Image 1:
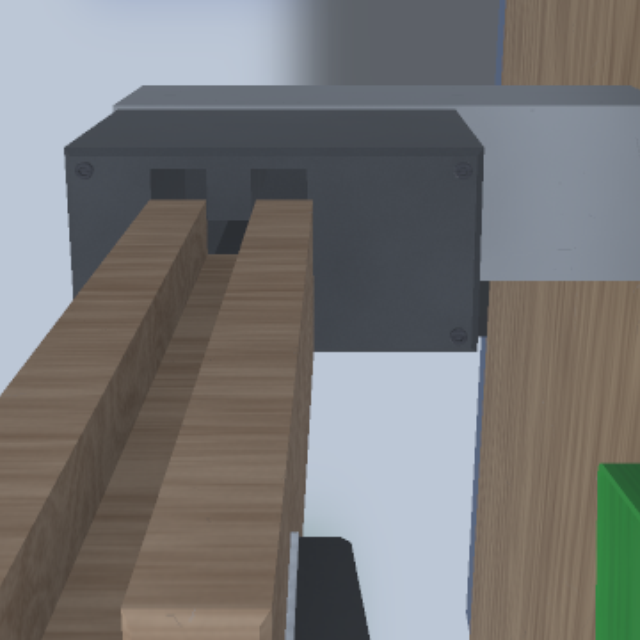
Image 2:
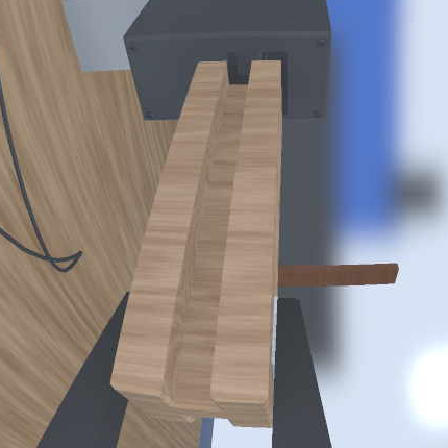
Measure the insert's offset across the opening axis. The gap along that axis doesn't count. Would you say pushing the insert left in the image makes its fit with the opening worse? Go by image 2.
Yes

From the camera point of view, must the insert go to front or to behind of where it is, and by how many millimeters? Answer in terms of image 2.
To behind, 4 mm

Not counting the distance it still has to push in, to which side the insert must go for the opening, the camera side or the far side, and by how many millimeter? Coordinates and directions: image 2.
To the far side, 4 mm.
